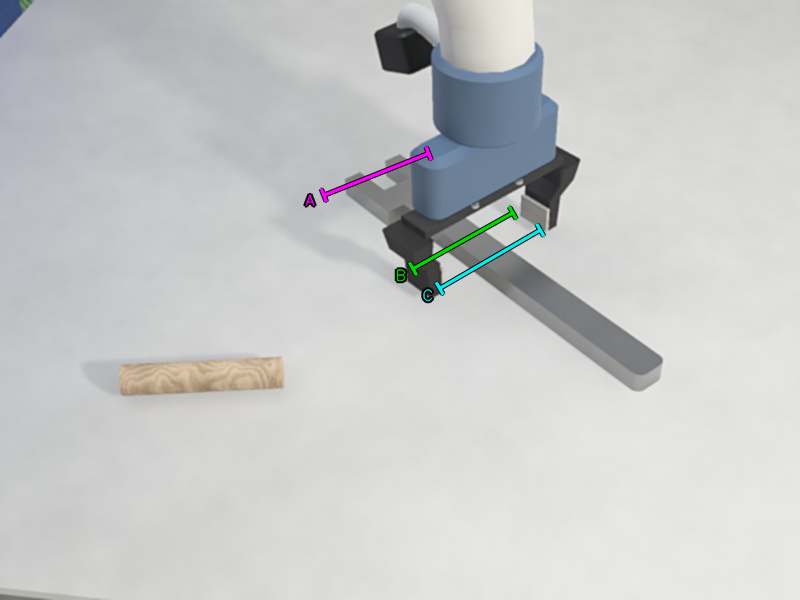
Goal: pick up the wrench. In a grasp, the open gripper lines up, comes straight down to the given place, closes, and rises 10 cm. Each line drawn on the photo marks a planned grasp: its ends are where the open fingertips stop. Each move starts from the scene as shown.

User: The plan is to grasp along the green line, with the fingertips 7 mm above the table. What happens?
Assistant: It's held firmly, and lifts cleanly.

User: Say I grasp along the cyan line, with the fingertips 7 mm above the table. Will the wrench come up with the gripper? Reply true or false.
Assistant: true
